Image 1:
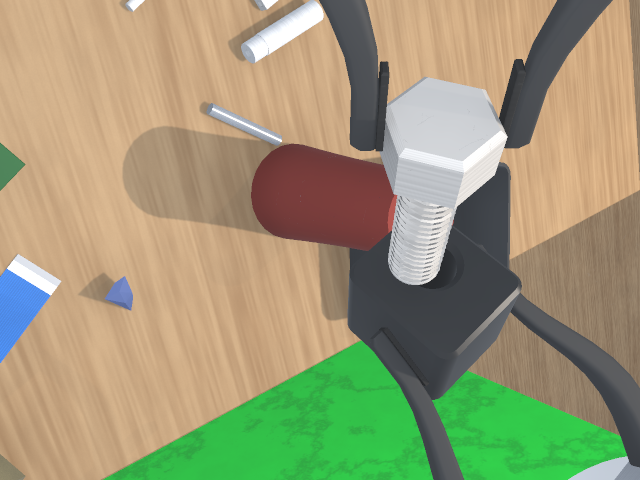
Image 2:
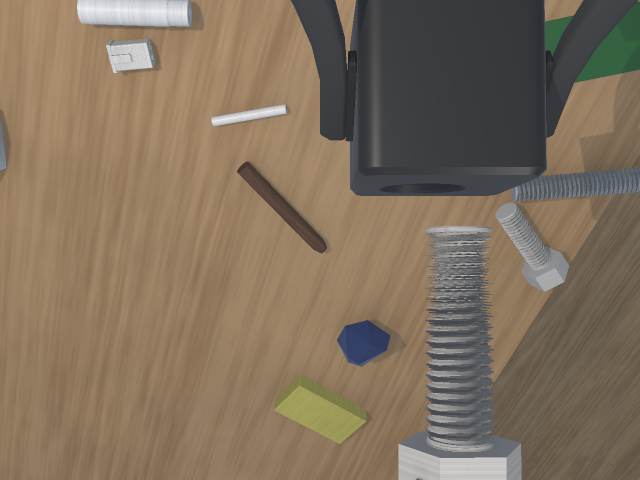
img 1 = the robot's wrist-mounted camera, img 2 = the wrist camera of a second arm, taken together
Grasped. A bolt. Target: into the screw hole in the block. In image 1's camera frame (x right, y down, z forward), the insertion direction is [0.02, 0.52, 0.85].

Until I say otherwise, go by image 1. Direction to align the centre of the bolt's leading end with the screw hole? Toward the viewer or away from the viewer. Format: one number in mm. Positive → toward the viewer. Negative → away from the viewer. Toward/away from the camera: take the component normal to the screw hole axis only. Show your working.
Image 1: tip at (413, 263), screw hole at (431, 262)
Image 2: tip at (458, 227), screw hole at (422, 188)
Let g be the gap along the axis, d the offset away from image 1's camera, and s the offset to the right in image 1
s ≈ -5.2 mm
In image 1 it looks -1.5 mm out along the axis: 0.51 g + 0.86 d + 0.02 s = -1.5
In image 2 it looks 9.3 mm out along the axis: 0.99 g + 0.04 d - 0.1 s = 9.3
Solving: g = 9.2 mm, d = -7.1 mm
Answer: -7.1
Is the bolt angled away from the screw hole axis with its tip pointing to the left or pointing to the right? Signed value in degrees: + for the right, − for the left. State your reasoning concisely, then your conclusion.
Tip at (413, 263)
50 mm back along its center line: (435, 161)
If it were straight, that would be at (434, 161)
The difference has a component of 1.1 px to the right
At about 4.17 px/mm, that's 1.1 / 4.17 = 0.3 mm
Its tail end leans asin(0.3 / 50) = 0° that way
Answer: 0
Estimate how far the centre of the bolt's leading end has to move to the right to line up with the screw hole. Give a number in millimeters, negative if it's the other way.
5.2
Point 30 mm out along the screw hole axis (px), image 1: (444, 209)
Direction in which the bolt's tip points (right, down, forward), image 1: [0.01, 0.52, 0.85]
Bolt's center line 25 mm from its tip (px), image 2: (459, 334)
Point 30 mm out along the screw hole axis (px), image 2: (423, 316)
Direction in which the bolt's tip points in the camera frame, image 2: [0.00, -1.00, 0.05]
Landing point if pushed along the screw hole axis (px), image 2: (458, 189)
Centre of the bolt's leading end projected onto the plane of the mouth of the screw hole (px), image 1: (410, 277)
